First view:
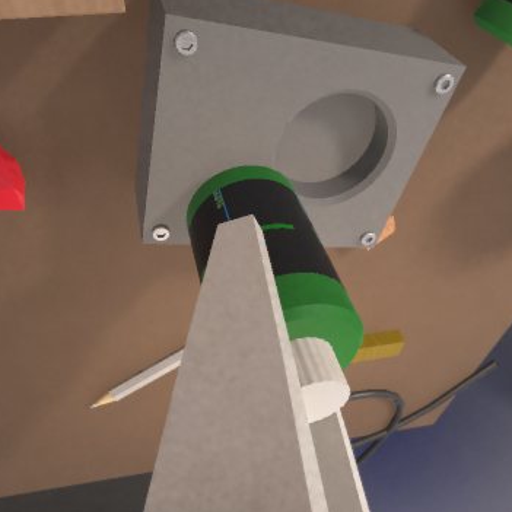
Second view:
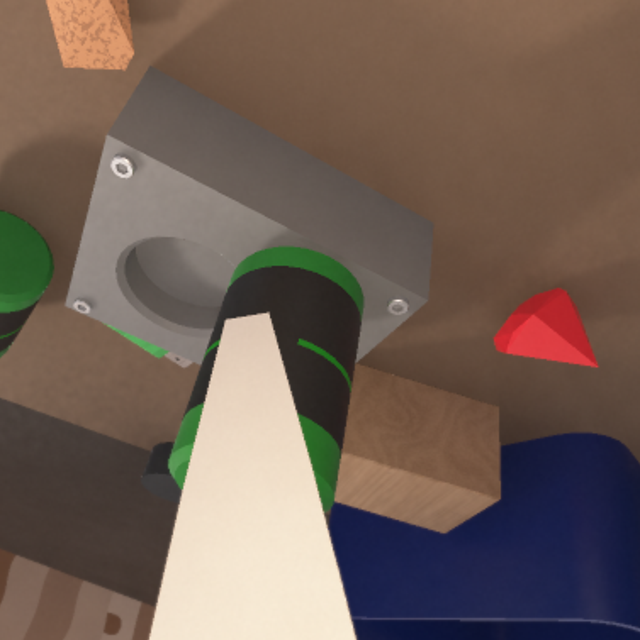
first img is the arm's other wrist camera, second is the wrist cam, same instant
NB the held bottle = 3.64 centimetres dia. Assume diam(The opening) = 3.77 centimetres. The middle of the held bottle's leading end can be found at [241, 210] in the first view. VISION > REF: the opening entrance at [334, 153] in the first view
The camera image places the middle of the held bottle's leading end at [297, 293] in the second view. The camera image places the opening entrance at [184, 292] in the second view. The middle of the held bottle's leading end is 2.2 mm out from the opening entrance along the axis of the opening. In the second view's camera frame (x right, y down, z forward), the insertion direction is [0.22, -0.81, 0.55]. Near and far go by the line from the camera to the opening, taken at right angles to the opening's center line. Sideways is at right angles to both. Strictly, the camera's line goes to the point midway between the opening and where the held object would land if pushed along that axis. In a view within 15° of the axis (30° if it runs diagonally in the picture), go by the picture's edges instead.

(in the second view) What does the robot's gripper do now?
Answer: Shift the held bottle 30.3 mm to the left and 16.8 mm away from the viewer. Then push it straight in.
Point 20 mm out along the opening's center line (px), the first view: [359, 189]
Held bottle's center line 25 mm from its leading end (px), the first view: [260, 262]
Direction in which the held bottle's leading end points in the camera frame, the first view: [-0.25, -0.70, 0.67]
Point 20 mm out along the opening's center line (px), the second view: [163, 344]
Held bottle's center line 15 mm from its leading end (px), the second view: [286, 335]
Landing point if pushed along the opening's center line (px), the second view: [298, 287]
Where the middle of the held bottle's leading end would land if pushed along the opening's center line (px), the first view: [239, 206]
